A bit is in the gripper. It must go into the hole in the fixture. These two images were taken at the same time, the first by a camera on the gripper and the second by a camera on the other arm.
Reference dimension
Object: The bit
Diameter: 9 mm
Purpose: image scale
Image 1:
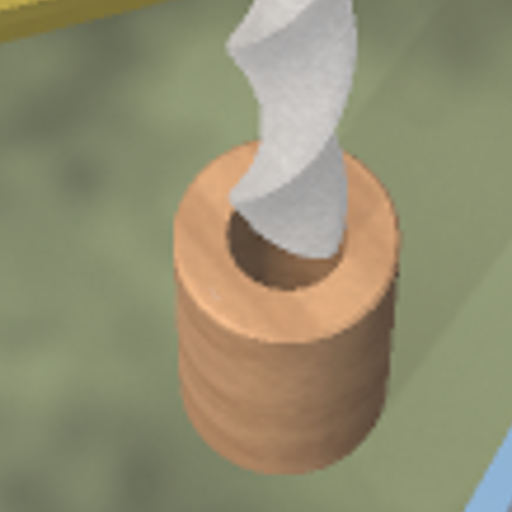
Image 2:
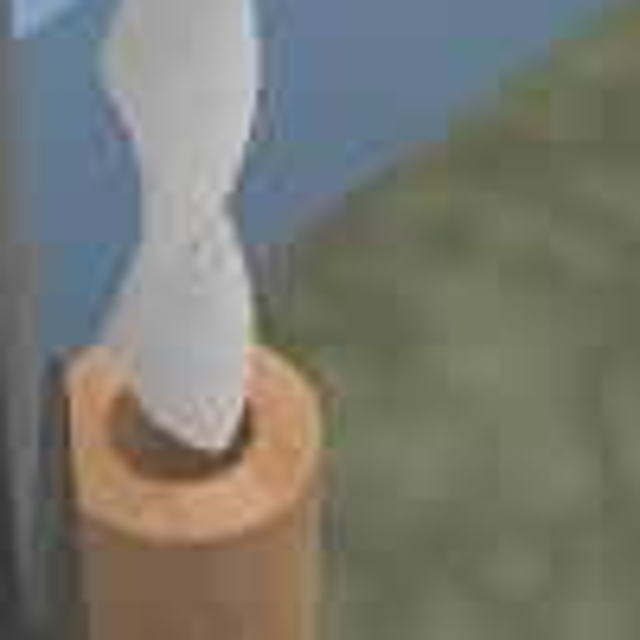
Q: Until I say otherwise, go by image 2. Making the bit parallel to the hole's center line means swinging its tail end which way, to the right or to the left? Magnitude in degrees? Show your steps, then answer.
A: Leading end at [179, 404]
30 mm back along its center line: [178, 46]
If it were straight, that would be at [178, 46]
The difference has a component of 0.5 px to the right
At about 17.88 px/mm, that's 0.5 / 17.88 = 0.0 mm
Its tail end leans asin(0.0 / 30) = 0° that way
Answer: 0 degrees
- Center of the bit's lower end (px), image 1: [287, 223]
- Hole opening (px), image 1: [287, 234]
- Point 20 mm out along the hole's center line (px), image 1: [290, 108]
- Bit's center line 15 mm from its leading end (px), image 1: [289, 128]
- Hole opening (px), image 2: [179, 426]
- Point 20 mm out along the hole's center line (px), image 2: [178, 198]
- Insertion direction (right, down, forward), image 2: [-0.04, 0.52, 0.85]
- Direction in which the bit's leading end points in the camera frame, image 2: [-0.04, 0.52, 0.85]
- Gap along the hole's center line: 2.0 mm
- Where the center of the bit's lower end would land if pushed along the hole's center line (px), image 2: [179, 426]
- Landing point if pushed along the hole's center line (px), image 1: [287, 234]
